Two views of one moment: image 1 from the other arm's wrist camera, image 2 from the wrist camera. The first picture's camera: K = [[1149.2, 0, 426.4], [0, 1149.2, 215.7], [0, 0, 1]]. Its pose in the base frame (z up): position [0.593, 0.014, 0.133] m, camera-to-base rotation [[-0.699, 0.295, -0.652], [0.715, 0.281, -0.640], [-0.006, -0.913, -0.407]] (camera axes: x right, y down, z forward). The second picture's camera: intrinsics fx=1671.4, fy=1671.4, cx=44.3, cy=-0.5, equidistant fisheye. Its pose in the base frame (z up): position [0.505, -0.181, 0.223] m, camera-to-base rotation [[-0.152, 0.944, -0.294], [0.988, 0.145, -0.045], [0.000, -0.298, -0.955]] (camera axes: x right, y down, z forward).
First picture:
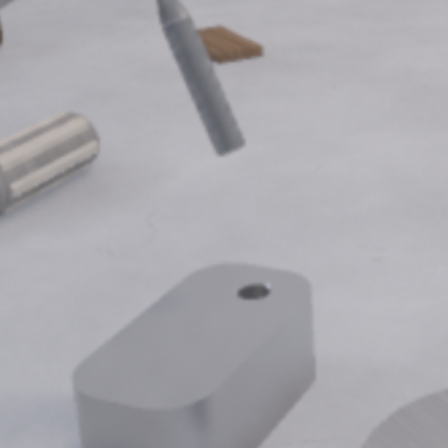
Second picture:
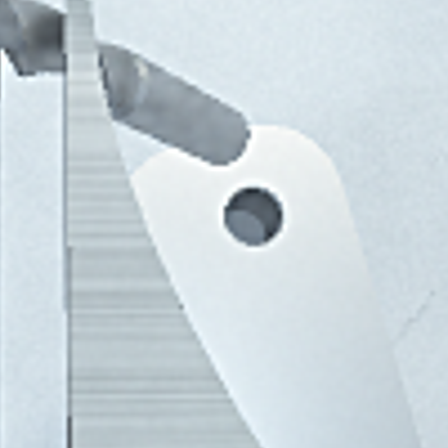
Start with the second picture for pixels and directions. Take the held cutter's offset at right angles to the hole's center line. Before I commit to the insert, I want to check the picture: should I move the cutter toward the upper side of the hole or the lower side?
Move it toward the lower side in the picture.
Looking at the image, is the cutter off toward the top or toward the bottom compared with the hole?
It's off toward the top of the image.
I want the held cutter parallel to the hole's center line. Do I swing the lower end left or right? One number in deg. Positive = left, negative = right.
26.3
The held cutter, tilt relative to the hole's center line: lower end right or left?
Right
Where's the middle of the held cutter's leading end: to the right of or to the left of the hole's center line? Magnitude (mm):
Left, 6.6 mm
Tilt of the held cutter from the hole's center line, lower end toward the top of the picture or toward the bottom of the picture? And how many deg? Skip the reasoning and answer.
Up, 1.0 degrees
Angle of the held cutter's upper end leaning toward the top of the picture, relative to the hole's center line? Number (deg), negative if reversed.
-1.0
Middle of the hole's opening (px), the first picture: (253,291)
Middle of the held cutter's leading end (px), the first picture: (232,152)
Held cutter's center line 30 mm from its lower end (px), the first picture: (172,13)
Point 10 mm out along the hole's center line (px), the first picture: (250,247)
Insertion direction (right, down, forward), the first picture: [0.01, 0.91, 0.41]
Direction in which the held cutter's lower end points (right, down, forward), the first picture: [0.38, 0.92, 0.14]
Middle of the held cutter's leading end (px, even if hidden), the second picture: (223,137)
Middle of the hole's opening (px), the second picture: (254,215)
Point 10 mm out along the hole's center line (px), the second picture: (264,201)
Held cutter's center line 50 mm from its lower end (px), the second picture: (5,26)
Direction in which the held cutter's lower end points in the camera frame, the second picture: [0.44, 0.25, 0.86]
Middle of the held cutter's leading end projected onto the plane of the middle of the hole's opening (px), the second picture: (199,187)
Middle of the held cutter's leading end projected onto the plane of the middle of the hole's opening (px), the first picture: (242,276)
